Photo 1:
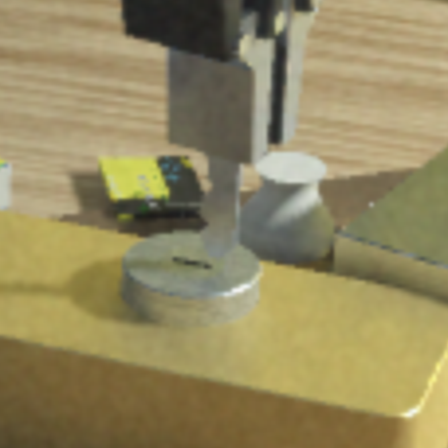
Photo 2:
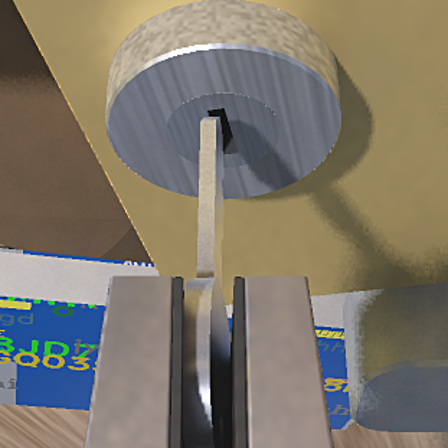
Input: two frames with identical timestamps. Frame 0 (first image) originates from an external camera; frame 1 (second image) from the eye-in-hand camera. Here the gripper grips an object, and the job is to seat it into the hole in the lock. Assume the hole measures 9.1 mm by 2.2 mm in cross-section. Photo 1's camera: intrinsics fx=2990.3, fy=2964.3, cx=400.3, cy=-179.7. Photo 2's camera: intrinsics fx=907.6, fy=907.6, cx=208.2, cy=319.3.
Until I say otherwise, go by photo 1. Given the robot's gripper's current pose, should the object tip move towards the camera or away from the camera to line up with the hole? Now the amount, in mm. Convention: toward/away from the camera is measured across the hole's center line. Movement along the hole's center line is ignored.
away, 1.2 mm
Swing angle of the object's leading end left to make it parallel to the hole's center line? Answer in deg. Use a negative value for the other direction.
1
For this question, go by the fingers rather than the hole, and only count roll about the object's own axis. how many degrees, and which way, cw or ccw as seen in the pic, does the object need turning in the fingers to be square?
7° cw
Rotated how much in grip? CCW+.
+7°
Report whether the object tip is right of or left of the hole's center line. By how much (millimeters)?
right, 5.0 mm
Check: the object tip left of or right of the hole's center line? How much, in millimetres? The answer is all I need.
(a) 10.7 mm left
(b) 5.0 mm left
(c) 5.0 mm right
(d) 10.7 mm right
c
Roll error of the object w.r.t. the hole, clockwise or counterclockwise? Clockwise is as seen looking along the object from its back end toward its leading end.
clockwise
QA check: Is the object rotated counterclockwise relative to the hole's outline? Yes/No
No
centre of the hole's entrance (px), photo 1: [191, 263]
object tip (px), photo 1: [215, 256]
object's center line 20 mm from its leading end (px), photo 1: [221, 172]
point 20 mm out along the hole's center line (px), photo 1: [198, 181]
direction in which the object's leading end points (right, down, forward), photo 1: [-0.08, 0.95, 0.30]
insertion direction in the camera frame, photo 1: [-0.09, 0.94, 0.32]
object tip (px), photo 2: [213, 123]
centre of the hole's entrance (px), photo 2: [223, 132]
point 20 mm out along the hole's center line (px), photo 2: [223, 264]
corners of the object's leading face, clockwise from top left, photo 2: [204, 117], [219, 116], [222, 129], [207, 130]
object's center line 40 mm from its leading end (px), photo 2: [208, 432]
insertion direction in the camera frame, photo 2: [0.00, -0.88, 0.47]
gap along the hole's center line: 2.8 mm
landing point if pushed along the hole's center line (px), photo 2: [213, 105]
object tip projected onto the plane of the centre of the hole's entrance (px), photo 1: [214, 267]
